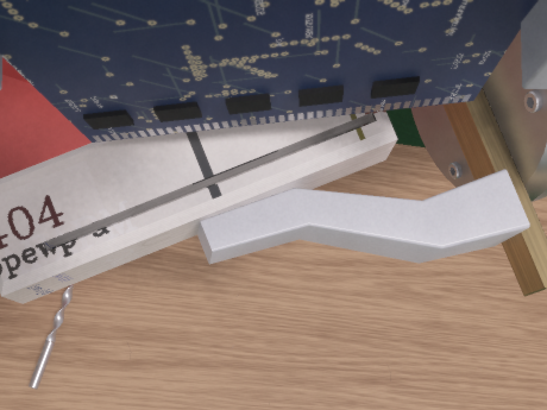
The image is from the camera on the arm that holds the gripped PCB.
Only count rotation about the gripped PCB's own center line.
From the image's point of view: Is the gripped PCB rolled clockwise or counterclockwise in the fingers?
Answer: counterclockwise
